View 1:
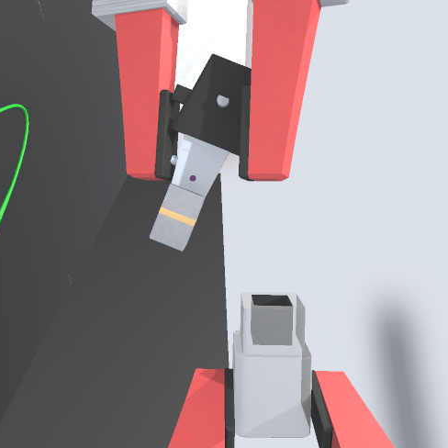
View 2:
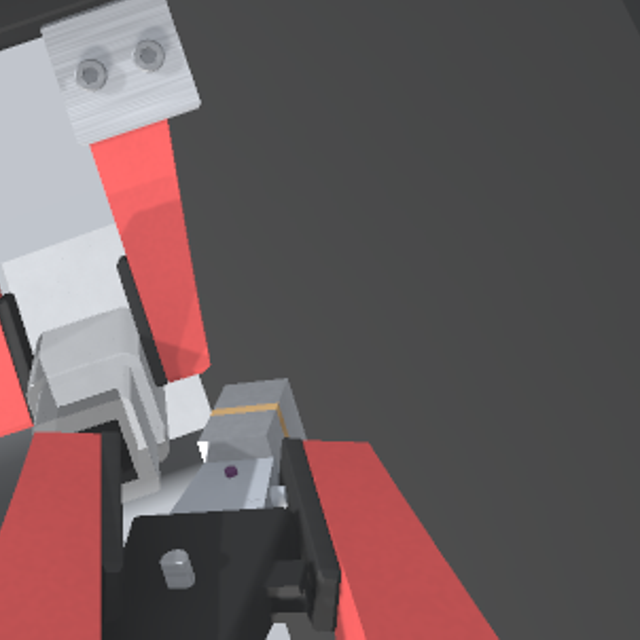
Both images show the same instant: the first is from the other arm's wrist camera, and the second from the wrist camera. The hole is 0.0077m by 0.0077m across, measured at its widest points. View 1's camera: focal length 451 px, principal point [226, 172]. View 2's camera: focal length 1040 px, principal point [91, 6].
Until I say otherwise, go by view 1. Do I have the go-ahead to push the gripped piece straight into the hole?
No. Tilt the gripped piece's rear end 20 degrees to the left, pivoting on its tip. Move the gripped piece 20.7 mm to the right and 6.0 mm further from the camera. Then slide it straight in.

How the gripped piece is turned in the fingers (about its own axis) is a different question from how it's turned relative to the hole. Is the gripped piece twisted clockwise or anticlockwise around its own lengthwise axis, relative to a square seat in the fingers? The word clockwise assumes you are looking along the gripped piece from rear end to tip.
anticlockwise

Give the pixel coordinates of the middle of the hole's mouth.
[271, 300]

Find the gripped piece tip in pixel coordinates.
[168, 241]

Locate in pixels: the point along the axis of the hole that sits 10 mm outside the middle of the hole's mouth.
[272, 251]

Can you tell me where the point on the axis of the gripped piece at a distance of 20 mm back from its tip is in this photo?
[206, 144]

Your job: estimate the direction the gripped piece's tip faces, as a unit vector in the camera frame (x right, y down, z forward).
[-0.37, 0.93, 0.02]

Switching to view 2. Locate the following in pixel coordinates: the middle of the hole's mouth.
[96, 458]

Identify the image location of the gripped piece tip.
[266, 410]

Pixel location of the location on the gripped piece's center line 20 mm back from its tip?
[217, 536]

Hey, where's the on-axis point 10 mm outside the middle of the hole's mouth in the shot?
[94, 508]

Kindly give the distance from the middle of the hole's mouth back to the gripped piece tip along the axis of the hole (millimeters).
12.5

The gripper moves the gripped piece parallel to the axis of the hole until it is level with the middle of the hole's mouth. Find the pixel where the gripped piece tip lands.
[250, 358]

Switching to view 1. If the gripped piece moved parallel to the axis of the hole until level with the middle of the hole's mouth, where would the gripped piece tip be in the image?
[166, 306]
